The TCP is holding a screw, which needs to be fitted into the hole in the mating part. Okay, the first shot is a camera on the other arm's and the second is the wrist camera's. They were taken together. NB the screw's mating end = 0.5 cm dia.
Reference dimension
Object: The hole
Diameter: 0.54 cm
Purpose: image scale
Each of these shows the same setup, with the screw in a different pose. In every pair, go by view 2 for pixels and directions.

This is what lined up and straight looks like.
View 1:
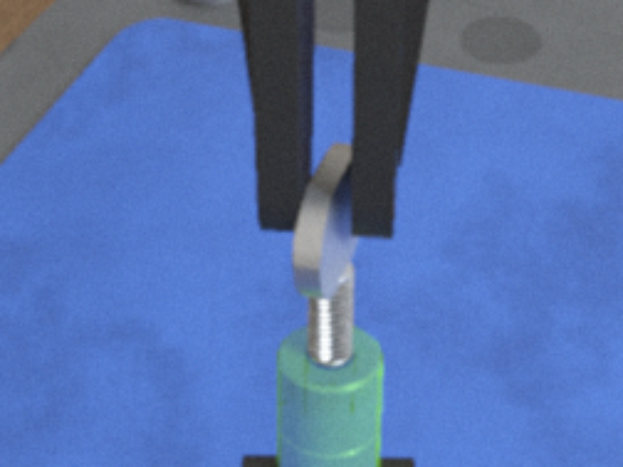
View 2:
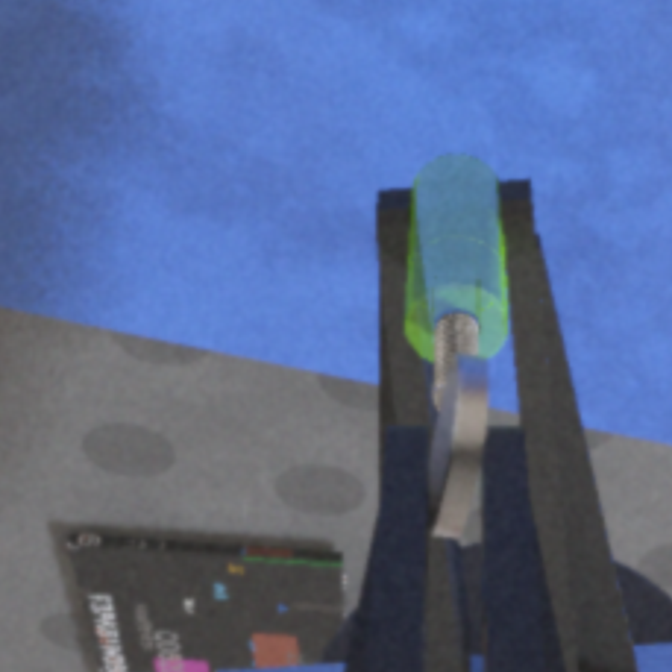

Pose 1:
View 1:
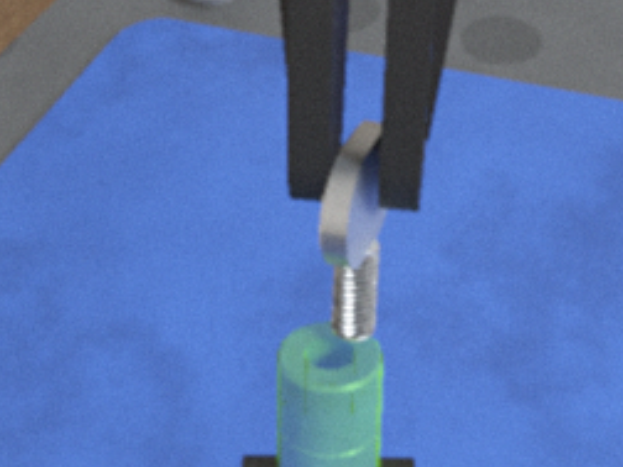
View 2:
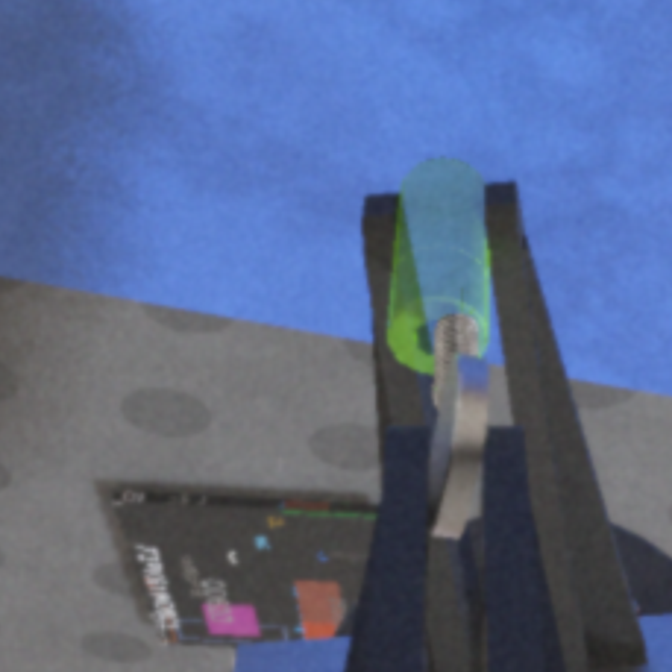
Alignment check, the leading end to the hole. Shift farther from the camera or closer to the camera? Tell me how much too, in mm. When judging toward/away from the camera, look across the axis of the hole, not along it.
3 mm farther
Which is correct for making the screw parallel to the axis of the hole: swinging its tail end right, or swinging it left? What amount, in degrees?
1° left
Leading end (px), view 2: (456, 329)
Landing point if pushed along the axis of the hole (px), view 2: (456, 320)

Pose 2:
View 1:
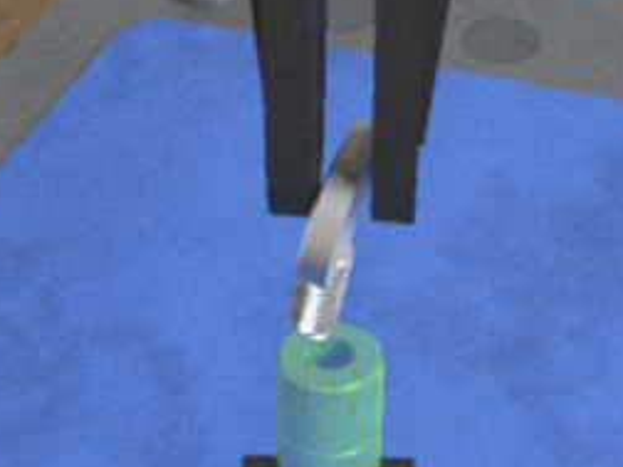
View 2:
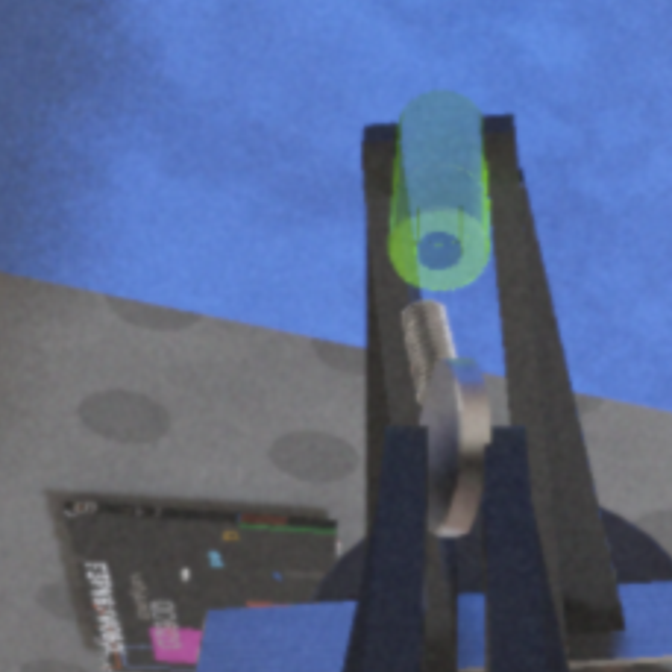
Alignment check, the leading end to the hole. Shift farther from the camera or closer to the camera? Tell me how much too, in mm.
4 mm closer
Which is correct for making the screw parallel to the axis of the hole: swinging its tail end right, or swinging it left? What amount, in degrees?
11° left
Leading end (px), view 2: (422, 313)
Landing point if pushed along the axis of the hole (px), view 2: (424, 276)
